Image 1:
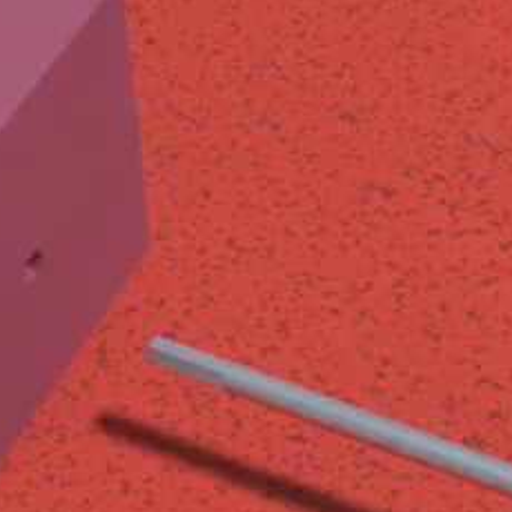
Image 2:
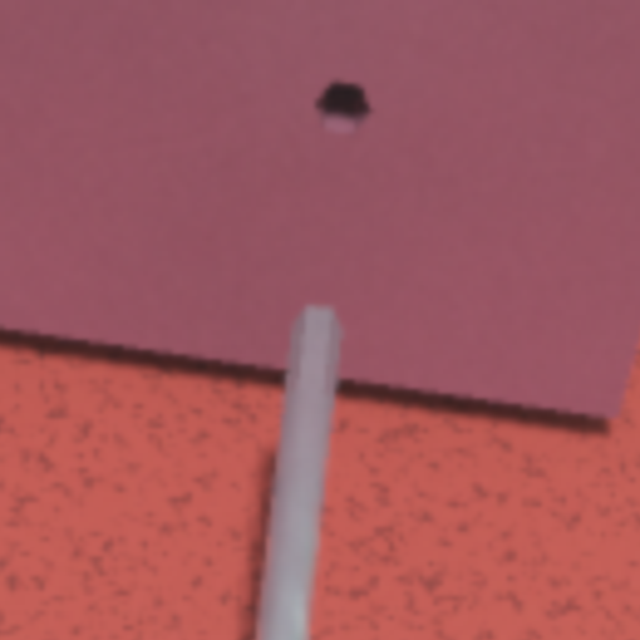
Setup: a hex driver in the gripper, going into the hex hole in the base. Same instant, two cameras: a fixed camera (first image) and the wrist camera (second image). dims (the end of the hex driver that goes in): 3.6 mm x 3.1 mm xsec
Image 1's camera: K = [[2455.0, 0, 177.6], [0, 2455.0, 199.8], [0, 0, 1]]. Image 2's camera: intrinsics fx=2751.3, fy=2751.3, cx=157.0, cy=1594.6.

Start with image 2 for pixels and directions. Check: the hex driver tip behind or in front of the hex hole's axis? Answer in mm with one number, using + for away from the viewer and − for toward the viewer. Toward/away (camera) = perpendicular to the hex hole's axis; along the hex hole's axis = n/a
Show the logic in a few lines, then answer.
Image 2: tip at (317, 325), hex hole at (343, 107)
Image 1: tip at (152, 348), hex hole at (33, 266)
Let g be the gap along the axis, d the offset away from image 2's camera, and s the offset to the right in image 2
s ≈ -0.8 mm
In image 2 it looks 13.9 mm out along the axis: 0.5 g + 0.87 d = 13.9
In image 1 it looks 16.1 mm out along the axis: 0.91 g + 0.35 d + 0.22 s = 16.1
Solving: g = 15.1 mm, d = 7.3 mm
Answer: 7.3
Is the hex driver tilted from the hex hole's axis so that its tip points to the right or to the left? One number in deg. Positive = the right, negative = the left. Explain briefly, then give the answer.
Tip at (317, 325)
20 mm back along its center line: (297, 500)
If it were straight, that would be at (305, 501)
The difference has a component of 7.3 px to the left
At about 14.52 px/mm, that's 7.3 / 14.52 = 0.5 mm
Its tail end leans asin(0.5 / 20) = 1° that way, so its tip points to the right
Answer: 1
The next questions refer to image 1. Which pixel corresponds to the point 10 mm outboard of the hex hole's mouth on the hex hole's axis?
(109, 292)
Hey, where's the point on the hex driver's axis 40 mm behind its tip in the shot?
(470, 465)
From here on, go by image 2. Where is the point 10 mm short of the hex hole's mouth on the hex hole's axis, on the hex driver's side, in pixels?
(337, 187)
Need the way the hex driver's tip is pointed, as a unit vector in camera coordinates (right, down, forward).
[0.10, -0.85, 0.53]
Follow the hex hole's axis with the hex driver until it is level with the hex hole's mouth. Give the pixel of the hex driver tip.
(325, 205)
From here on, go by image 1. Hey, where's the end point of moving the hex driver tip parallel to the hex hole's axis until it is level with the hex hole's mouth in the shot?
(40, 310)
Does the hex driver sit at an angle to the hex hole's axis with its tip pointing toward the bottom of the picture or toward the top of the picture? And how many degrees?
up, 1°
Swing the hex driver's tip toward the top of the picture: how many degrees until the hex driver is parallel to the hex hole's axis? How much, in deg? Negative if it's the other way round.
-1
